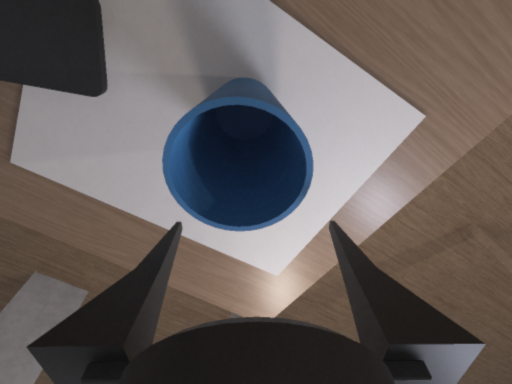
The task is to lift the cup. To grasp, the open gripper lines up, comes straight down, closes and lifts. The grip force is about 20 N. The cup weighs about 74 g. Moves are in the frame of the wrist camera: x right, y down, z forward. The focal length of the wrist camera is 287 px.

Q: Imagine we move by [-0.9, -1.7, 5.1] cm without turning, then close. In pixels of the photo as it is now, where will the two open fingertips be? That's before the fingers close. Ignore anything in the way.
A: [187, 193] and [299, 193]

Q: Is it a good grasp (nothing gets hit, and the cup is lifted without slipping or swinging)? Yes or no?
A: No

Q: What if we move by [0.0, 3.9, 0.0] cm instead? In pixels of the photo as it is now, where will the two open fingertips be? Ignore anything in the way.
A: [182, 294] and [329, 293]

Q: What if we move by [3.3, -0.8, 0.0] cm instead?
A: [241, 210] and [388, 209]

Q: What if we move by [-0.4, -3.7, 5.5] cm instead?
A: [196, 166] and [305, 166]

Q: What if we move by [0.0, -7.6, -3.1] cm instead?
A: [163, 63] and [347, 62]

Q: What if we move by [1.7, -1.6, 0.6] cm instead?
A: [214, 196] and [356, 195]

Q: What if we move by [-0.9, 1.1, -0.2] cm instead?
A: [164, 245] and [314, 244]

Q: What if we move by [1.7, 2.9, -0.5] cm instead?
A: [211, 279] and [363, 279]

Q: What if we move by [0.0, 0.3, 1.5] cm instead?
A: [188, 227] and [322, 226]
